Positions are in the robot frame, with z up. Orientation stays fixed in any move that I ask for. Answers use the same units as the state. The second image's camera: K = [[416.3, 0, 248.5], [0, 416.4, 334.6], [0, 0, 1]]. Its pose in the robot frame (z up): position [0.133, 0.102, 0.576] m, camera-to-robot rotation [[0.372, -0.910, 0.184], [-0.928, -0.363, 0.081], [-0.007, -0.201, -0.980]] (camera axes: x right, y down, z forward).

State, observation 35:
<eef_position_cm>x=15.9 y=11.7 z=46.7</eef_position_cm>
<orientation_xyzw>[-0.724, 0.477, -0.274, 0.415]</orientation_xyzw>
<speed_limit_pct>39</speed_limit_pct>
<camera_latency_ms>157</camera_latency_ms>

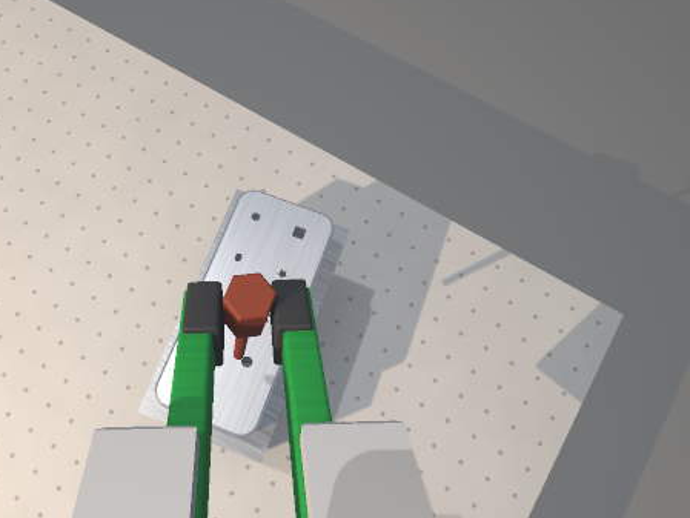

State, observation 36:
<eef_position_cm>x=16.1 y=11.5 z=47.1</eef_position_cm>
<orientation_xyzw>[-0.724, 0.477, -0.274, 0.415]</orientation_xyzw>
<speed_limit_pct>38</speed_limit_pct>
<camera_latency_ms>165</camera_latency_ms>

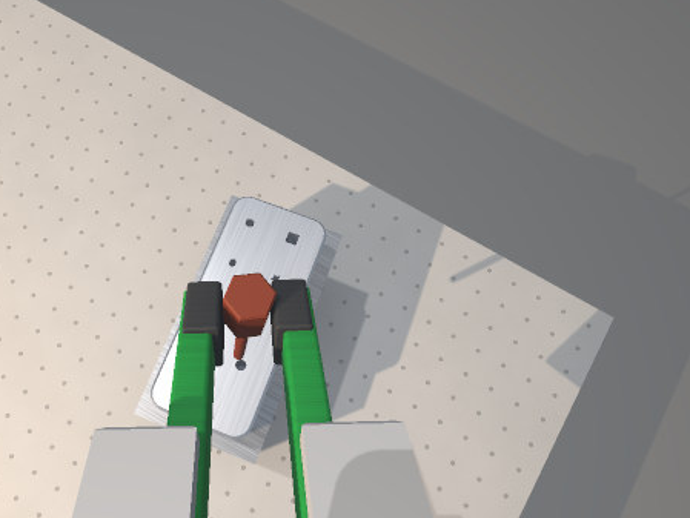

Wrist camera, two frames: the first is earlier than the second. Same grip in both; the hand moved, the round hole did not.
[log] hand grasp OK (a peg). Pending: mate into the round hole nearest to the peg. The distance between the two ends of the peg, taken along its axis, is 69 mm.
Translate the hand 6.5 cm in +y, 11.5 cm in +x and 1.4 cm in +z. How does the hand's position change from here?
x=11.5 y=6.5 z=1.4

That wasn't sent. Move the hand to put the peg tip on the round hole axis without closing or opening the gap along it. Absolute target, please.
x=16.1 y=11.5 z=47.1

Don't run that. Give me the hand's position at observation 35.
x=15.9 y=11.7 z=46.7

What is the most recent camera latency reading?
165 ms
